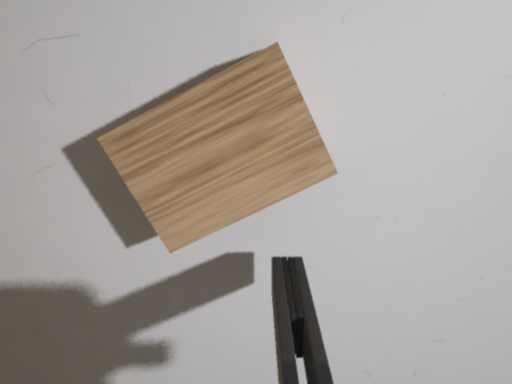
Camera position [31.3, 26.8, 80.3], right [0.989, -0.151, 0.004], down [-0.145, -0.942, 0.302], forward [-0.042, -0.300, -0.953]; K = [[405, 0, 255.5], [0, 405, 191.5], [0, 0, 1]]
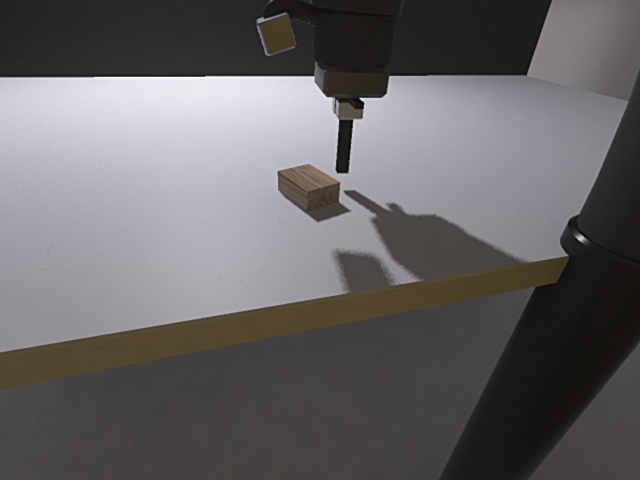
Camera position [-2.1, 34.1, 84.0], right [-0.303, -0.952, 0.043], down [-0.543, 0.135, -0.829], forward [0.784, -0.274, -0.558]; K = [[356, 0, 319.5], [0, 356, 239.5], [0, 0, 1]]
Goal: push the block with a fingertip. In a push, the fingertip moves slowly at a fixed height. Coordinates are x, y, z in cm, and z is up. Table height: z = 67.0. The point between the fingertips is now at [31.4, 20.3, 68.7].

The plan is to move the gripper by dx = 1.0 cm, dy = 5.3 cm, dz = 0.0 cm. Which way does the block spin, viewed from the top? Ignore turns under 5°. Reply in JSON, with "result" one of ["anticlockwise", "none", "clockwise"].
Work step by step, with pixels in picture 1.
The push goes from [286, 273] to [296, 100].
In picture 1, it goes mostly up.
The center of mass is at [222, 148]. Projected to the push's height, it's at [220, 152].
The push's line passes right of the center of mass.
Pushing up, right of the center of mass, turns it counterclockwise.
Answer: {"result": "anticlockwise"}
